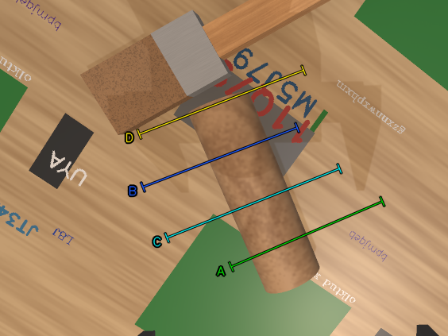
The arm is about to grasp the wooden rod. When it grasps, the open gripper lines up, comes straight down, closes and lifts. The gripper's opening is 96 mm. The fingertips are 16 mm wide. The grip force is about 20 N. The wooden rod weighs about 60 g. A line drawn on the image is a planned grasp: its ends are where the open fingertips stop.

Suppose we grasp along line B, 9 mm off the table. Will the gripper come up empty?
No
